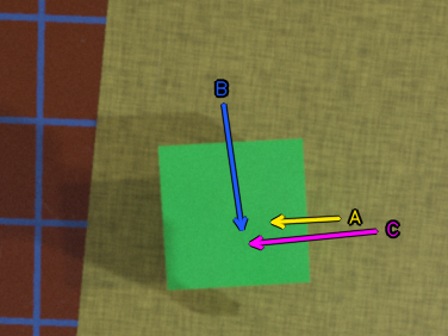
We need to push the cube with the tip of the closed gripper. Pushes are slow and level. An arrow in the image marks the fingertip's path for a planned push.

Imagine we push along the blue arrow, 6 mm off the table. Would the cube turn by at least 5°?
No
